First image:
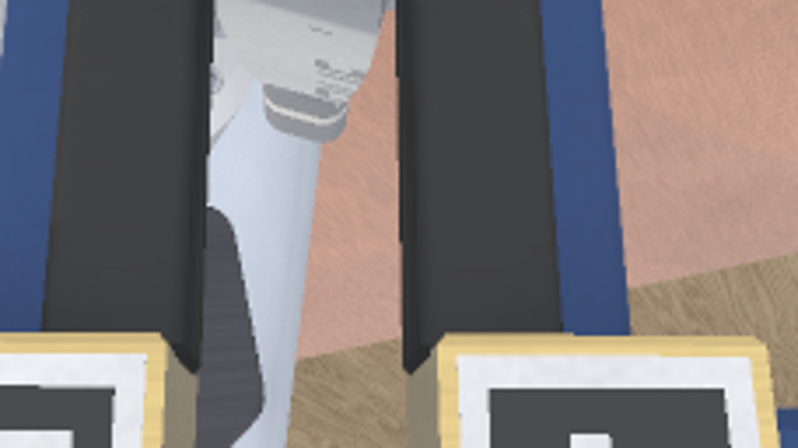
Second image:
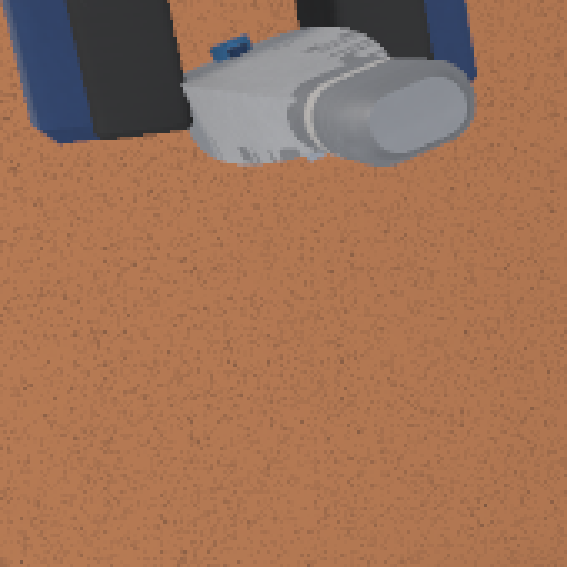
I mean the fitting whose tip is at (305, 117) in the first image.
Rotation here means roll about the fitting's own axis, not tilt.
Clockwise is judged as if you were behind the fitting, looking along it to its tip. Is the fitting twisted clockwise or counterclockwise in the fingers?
Clockwise
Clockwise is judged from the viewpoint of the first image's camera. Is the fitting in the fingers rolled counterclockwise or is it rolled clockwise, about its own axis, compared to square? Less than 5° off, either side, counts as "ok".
Clockwise
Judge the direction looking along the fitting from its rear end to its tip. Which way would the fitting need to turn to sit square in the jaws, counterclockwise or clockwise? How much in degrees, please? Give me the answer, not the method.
15° counterclockwise
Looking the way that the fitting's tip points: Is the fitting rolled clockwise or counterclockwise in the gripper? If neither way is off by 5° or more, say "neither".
Clockwise
